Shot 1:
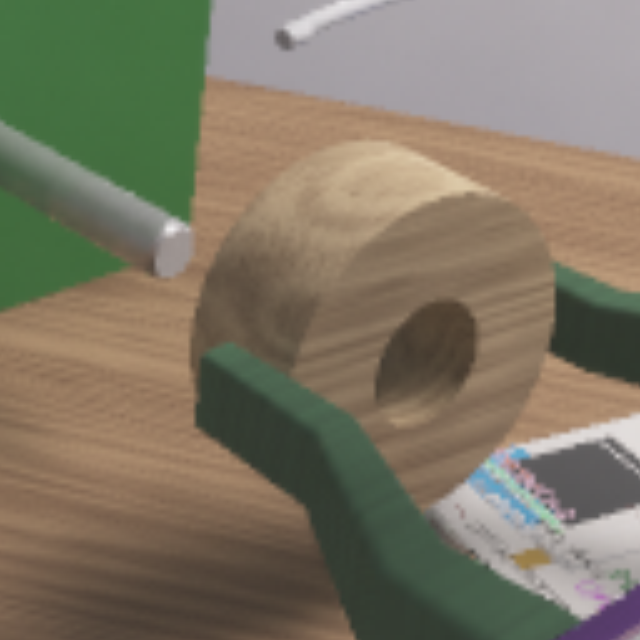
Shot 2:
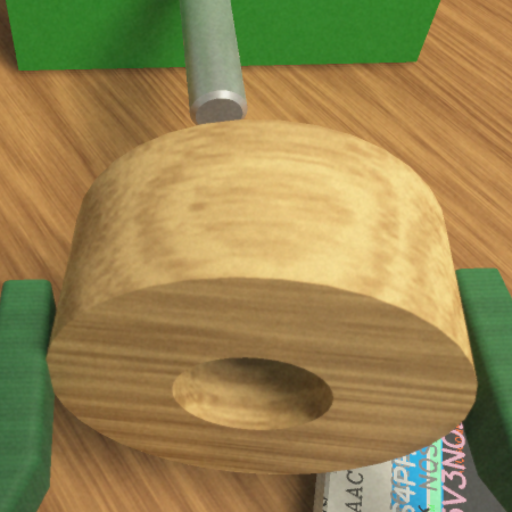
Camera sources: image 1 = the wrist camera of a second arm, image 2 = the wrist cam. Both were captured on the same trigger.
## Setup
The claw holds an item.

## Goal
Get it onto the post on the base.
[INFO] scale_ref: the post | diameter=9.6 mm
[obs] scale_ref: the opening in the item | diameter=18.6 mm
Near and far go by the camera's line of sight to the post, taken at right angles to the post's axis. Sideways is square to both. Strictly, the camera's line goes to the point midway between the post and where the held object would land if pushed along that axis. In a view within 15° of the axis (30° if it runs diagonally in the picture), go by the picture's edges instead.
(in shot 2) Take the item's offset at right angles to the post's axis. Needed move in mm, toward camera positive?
-4 mm
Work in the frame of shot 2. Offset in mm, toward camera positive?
4 mm
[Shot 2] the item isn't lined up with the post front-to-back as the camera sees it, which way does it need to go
back, away from the camera
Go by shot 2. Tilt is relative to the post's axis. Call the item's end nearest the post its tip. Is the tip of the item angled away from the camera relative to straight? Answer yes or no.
yes
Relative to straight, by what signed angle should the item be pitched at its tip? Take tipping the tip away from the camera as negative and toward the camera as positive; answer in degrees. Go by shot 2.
+4°
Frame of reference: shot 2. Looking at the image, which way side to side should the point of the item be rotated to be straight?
Left
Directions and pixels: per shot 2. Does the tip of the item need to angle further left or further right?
Further left
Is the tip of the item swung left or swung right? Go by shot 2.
It's swung right.
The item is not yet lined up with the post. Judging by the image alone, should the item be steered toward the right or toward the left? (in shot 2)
Toward the left
